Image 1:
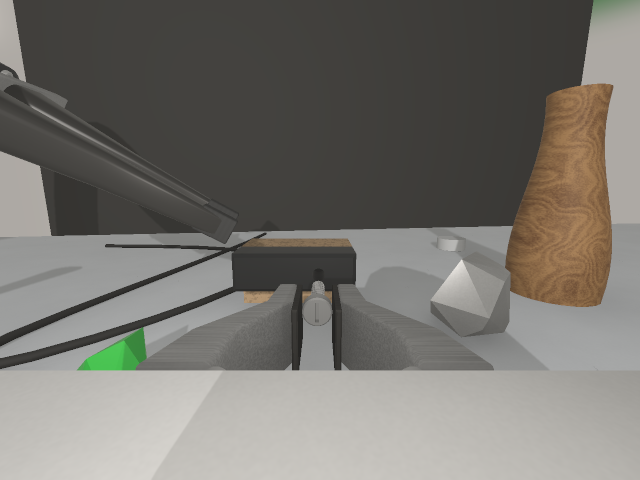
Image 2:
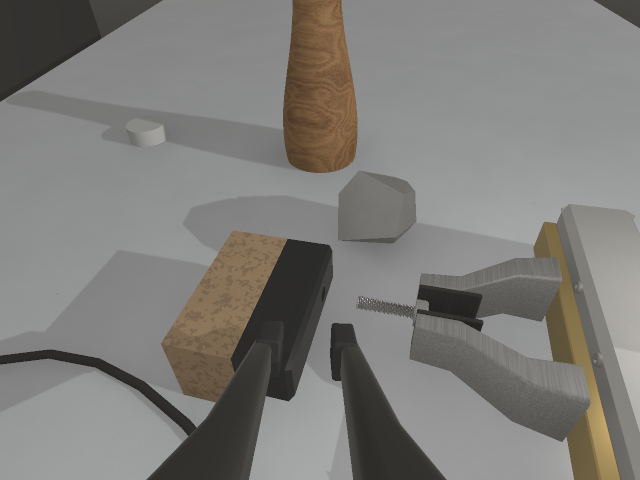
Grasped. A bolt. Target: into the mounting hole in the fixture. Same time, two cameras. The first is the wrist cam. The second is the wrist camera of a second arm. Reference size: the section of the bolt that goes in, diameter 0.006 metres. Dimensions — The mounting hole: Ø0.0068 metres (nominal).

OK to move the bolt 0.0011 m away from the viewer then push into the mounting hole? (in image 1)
No. That move goes the wrong way. Move the bolt 0.0011 m toward the viewer. Then slide it straight in.
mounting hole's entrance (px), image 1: x=318, y=274
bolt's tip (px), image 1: x=318, y=286
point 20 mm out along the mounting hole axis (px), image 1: x=318, y=287
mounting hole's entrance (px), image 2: x=323, y=294
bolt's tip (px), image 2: x=357, y=302
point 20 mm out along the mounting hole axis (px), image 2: x=369, y=302
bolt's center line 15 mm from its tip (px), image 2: x=393, y=308
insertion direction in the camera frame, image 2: [-0.97, -0.14, 0.20]
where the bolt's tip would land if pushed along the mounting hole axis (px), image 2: x=323, y=296
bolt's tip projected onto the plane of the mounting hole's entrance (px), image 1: x=318, y=276
